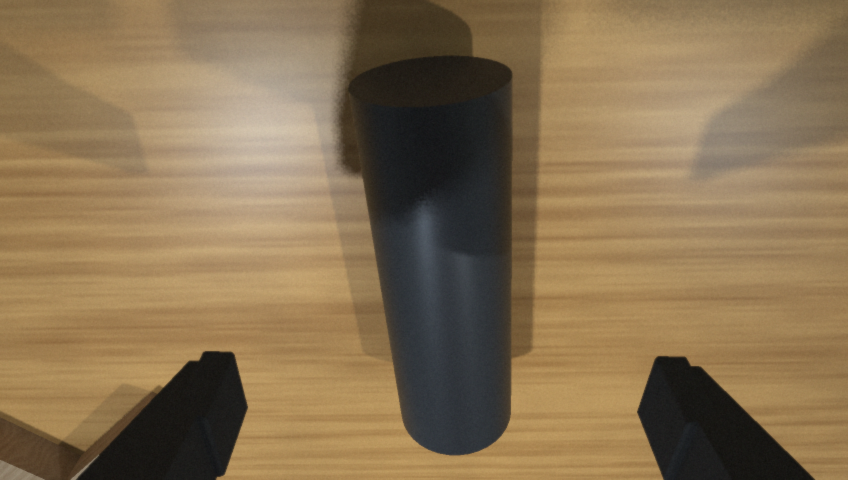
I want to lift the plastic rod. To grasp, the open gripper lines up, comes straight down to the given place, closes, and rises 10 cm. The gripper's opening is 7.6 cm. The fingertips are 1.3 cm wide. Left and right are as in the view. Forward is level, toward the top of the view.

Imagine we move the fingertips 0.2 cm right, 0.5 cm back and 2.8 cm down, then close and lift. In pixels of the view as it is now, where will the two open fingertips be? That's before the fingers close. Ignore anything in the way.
(289, 303) and (609, 307)

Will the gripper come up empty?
Yes.

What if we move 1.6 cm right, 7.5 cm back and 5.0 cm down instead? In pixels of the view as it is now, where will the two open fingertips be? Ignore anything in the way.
(370, 420) and (592, 423)
